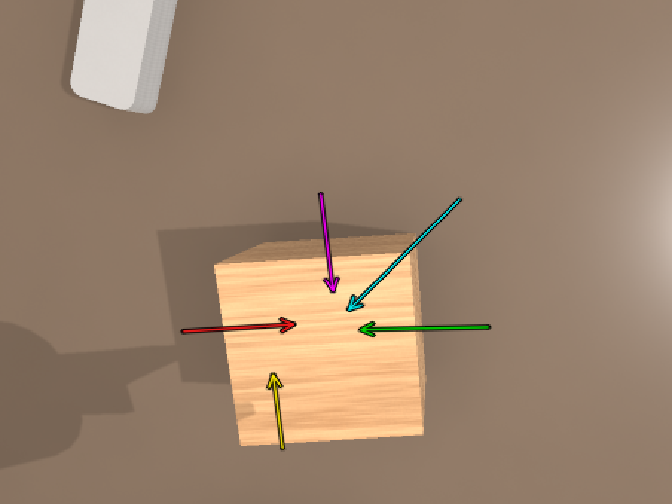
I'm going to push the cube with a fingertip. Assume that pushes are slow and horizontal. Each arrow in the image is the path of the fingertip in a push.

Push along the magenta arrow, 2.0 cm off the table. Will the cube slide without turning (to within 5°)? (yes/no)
yes
